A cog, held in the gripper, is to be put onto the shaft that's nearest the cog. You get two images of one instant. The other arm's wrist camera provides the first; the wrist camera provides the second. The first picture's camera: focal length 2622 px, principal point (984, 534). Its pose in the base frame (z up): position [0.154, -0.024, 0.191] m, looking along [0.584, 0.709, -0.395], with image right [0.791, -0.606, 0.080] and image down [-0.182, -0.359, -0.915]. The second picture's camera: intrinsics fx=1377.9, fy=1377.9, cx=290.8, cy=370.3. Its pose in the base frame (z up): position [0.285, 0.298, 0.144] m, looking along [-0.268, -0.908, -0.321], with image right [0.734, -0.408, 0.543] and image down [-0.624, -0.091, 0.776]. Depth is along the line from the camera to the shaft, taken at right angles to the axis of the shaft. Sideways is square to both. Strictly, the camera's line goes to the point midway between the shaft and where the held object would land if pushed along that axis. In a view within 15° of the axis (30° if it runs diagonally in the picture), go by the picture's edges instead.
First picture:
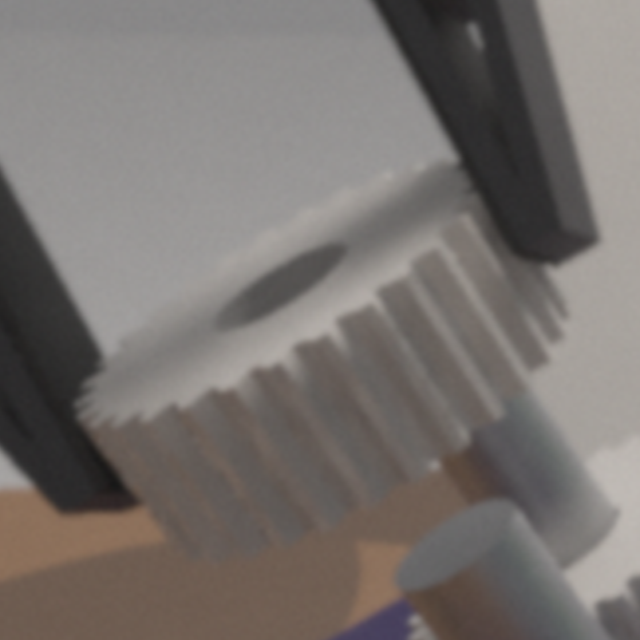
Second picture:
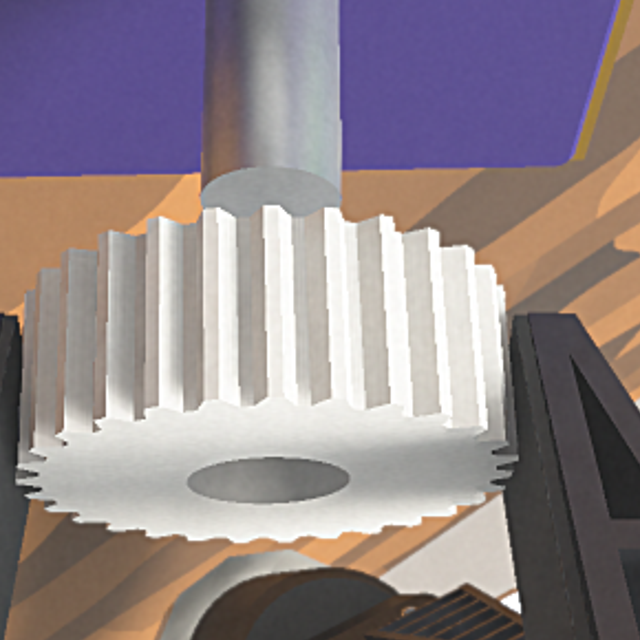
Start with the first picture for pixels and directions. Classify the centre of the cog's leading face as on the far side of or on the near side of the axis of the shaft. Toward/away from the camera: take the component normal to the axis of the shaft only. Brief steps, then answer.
The first picture: leading end at (371, 421), shaft at (454, 544)
The second picture: leading end at (264, 317), shaft at (270, 201)
Let g be the gap along the axis, d the offset away from the first picture's camera, and s the offset to the right in the first picture
s ≈ 0.5 mm
In the first picture it looks 13.7 mm out along the axis: 0.94 g + 0.35 d = 13.7
In the second picture it looks 10.2 mm out along the axis: 0.88 g - 0.45 d - 0.13 s = 10.2
Solving: g = 13.3 mm, d = 3.3 mm
Answer: far side
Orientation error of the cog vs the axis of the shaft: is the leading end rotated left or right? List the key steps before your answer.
Leading end at (371, 421)
10 mm back along its center line: (312, 333)
If it were straight, that would be at (309, 335)
The difference has a component of 3.1 px right
At about 11.07 px/mm, that's 3.1 / 11.07 = 0.3 mm
Its rear end leans asin(0.3 / 10) = 2° that way, so its leading end points left
Answer: left
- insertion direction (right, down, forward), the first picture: [0.46, 0.77, 0.44]
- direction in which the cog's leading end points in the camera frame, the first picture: [0.44, 0.78, 0.45]
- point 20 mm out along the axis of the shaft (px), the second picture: (269, 399)
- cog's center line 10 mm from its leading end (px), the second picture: (267, 423)
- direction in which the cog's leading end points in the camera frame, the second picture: [-0.03, -0.93, 0.36]
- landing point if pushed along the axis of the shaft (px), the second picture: (265, 184)
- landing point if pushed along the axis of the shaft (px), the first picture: (451, 531)
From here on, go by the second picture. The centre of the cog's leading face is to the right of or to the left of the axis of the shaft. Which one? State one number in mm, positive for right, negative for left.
-0.5
